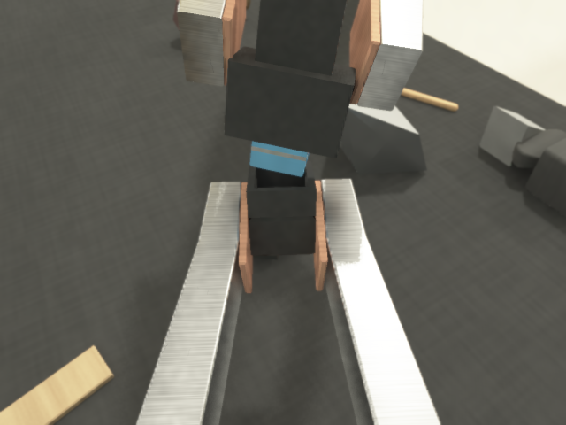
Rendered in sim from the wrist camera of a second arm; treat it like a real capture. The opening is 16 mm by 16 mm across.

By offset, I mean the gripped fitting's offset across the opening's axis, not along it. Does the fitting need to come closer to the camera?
No.
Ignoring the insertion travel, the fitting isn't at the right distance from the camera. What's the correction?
Move it farther from the camera.
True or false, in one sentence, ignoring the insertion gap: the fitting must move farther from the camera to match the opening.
True, it must move farther from the camera.
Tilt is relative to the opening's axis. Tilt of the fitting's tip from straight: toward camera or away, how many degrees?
Away, 5.0°
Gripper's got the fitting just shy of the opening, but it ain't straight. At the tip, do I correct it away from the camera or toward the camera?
Toward
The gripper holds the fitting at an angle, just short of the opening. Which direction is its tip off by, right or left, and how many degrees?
Left, 8.9 degrees
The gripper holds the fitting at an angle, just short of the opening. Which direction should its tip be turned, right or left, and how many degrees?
Right, 8.9 degrees
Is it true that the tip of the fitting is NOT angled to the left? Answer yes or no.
no
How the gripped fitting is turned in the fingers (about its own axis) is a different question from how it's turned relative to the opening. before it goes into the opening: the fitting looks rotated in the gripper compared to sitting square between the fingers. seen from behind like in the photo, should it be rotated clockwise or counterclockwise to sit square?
counterclockwise
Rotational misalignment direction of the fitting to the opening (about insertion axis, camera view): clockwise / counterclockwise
clockwise
